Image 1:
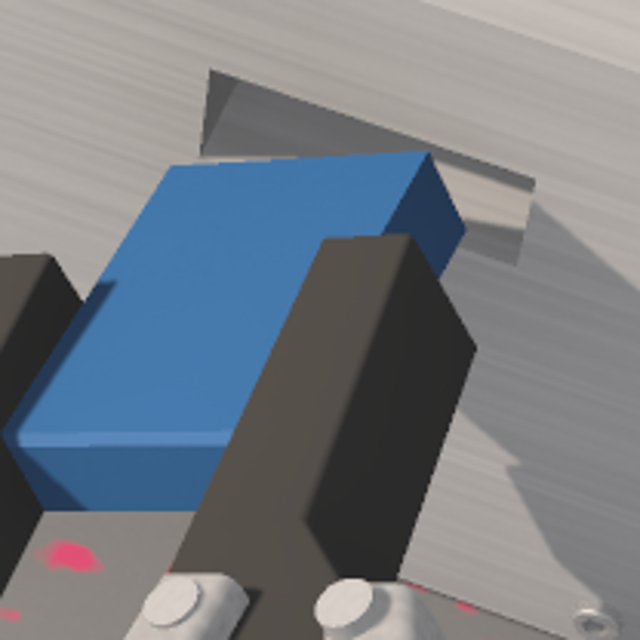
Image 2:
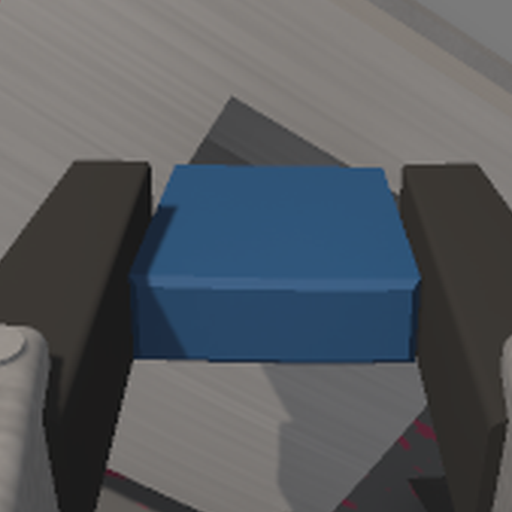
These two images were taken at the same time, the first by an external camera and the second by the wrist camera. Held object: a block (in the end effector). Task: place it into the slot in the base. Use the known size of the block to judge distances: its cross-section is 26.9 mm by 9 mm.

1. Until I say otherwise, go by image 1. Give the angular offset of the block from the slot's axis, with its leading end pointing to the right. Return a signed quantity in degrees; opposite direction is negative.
4

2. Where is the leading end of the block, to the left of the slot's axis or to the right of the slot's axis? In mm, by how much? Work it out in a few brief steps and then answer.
Leading end at (319, 191), slot at (363, 168)
Gap along the axis ≈ 2.8 mm
Pushed straight in, it lands at (330, 169)
Its miss has a component of 30.0 px to the left
Scale that way ≈ 11.32 px/mm
Offset = 30.0 / 11.32 = 2.7 mm
So: 2.7 mm left

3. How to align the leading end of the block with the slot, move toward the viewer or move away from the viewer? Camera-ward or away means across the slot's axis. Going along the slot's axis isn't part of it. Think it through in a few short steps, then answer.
Image 1: leading end at (319, 191), slot at (363, 168)
Image 2: leading end at (278, 197), slot at (303, 190)
Let g be the gap along the axis, d the offset away from image 1's camera, and s the offset to the right in image 1
s ≈ -2.6 mm
In image 1 it looks 3.5 mm out along the axis: 0.78 g + 0.63 d = 3.5
In image 2 it looks -3.4 mm across the axis (right is positive): -0.73 d + 0.68 s = -3.4
Solving: g = 2.7 mm, d = 2.2 mm
So: toward

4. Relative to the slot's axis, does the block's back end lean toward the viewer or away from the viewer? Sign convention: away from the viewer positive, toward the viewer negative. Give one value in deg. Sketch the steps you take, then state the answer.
Leading end at (319, 191)
30 mm back along its center line: (181, 424)
If it were straight, that would be at (198, 444)
The difference has a component of 9.3 px toward the viewer
At about 6.82 px/mm, that's 9.3 / 6.82 = 1.4 mm
Its back end leans asin(1.4 / 30) = 3° that way, so its leading end points away from the viewer
So: -3

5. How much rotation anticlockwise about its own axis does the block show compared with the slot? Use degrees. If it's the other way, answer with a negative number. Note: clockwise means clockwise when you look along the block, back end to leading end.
32
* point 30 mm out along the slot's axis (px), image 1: (245, 419)
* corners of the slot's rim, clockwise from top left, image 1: (209, 68), (536, 179), (516, 266), (199, 157)
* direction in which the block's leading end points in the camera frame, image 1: [0.42, -0.61, 0.67]
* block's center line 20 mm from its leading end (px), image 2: (276, 256)
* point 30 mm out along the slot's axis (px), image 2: (313, 303)
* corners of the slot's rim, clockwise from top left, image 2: (231, 95), (420, 207), (370, 275), (183, 169)
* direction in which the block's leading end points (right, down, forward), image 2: [-0.02, -0.17, 0.99]
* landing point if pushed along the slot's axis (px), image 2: (278, 188)

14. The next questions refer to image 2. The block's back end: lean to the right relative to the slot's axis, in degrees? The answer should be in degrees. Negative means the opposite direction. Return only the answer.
-1
